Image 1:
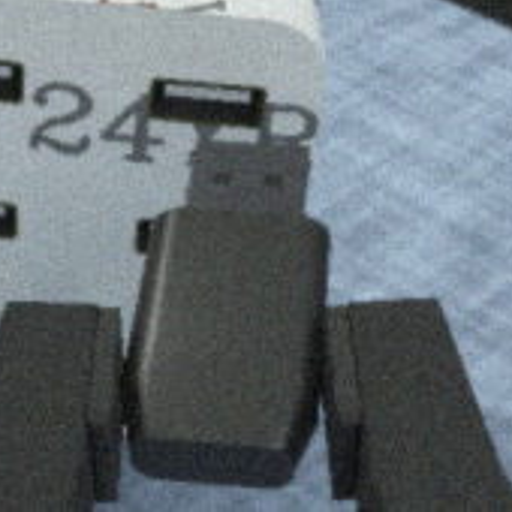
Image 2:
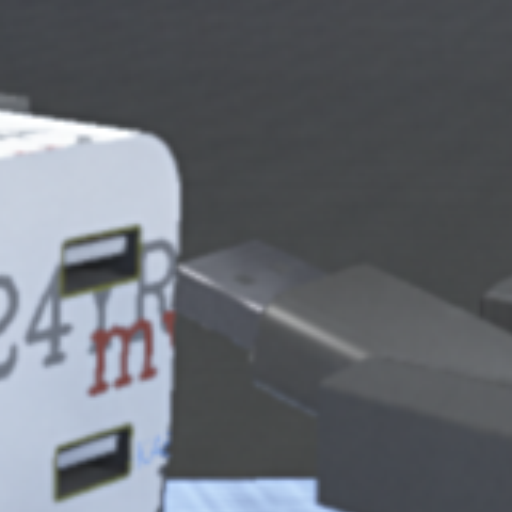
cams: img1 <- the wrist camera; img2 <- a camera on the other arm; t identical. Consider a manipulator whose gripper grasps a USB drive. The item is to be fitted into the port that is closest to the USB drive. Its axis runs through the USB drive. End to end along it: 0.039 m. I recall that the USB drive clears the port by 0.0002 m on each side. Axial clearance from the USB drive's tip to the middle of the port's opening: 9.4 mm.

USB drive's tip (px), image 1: x=253, y=155
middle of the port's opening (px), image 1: x=207, y=103
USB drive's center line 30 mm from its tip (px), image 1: x=222, y=385
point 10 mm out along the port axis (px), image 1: x=206, y=151
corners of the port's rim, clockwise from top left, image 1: x=153, y=79, x=264, y=90, x=259, y=126, x=150, y=116
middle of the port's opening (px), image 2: x=101, y=260
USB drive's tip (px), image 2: x=212, y=272
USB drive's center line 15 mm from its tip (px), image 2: x=335, y=334
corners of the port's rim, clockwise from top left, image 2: x=63, y=243, x=140, y=227, x=137, y=277, x=61, y=296
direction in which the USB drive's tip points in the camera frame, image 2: [-0.77, -0.42, 0.48]
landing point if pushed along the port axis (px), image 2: x=131, y=257
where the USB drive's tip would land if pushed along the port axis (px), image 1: x=250, y=110
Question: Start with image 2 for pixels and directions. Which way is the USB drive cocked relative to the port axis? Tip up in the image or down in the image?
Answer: up
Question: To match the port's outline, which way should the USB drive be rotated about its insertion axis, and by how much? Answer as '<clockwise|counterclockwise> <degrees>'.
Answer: clockwise 6.6
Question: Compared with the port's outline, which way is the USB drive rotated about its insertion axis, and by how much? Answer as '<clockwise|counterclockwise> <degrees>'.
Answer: counterclockwise 6.6
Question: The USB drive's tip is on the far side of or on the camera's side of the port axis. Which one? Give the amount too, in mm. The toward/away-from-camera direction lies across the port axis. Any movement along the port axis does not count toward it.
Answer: far side, 4.9 mm
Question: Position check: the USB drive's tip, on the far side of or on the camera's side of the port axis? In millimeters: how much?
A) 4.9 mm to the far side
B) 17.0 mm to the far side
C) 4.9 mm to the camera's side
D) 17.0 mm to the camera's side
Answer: A
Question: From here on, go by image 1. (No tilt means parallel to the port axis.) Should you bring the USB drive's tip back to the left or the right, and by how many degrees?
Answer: The left, 7.1°
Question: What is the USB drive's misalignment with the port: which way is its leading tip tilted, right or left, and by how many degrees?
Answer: Right, 7.1 degrees
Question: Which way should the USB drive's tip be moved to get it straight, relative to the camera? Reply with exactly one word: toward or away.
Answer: away
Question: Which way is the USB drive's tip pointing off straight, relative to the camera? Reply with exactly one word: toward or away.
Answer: toward
